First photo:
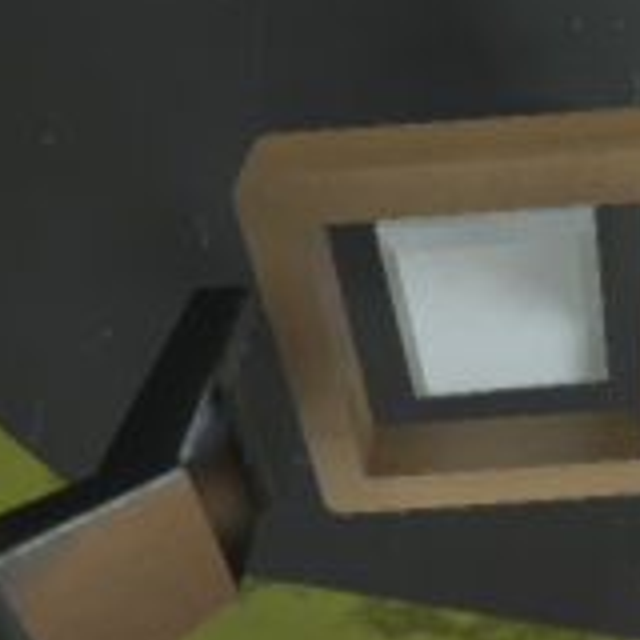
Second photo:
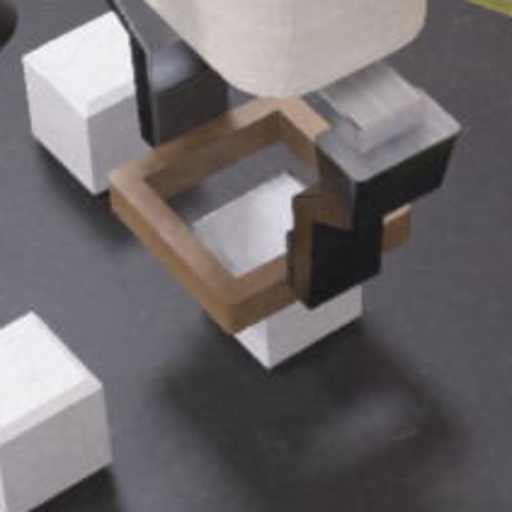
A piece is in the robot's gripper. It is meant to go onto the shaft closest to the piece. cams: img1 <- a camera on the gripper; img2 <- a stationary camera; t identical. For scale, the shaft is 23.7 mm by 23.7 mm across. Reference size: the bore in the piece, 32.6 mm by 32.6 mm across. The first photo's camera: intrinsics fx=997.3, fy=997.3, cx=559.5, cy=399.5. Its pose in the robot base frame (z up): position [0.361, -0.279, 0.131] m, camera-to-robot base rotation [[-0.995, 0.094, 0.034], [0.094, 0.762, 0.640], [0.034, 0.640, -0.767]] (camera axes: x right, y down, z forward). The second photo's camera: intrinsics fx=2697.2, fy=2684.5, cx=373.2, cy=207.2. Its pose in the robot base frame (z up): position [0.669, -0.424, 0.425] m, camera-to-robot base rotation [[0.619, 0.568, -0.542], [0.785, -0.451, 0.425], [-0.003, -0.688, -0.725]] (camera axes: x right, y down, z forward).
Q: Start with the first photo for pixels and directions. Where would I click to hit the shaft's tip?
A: (498, 320)
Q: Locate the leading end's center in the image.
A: (494, 305)
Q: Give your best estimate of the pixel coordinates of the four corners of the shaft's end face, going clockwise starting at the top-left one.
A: (396, 254), (577, 236), (591, 379), (428, 394)
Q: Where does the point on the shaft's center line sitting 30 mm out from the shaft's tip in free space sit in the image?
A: (494, 511)
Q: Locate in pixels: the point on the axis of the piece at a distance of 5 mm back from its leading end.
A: (494, 332)
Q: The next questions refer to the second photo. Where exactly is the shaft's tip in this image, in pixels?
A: (276, 223)
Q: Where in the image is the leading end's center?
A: (259, 222)
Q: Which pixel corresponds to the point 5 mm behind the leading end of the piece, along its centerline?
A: (258, 204)
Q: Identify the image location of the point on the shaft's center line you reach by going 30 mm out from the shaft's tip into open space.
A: (272, 115)
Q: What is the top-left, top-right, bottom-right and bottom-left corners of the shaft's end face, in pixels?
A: (206, 217), (286, 173), (346, 229), (266, 275)
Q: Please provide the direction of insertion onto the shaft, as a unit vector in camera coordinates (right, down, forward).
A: [0.00, 0.69, 0.73]
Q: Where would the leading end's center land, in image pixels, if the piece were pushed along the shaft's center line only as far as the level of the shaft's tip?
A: (260, 231)
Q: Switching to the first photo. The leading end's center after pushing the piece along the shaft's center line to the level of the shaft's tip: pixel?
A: (495, 291)
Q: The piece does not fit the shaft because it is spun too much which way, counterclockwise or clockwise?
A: clockwise
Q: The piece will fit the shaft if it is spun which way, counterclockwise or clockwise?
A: counterclockwise
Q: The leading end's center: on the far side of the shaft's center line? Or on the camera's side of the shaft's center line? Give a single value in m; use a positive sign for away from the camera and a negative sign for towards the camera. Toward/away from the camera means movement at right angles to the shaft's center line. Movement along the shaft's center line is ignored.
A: -0.004
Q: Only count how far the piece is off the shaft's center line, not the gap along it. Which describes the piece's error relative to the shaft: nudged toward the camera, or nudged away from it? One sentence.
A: It's nudged toward the camera.
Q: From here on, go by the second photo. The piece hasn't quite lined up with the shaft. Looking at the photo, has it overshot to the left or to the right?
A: It has overshot to the left.
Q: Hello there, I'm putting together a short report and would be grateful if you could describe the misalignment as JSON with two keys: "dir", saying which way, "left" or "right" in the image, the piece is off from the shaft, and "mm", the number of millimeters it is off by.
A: {"dir": "left", "mm": 3}
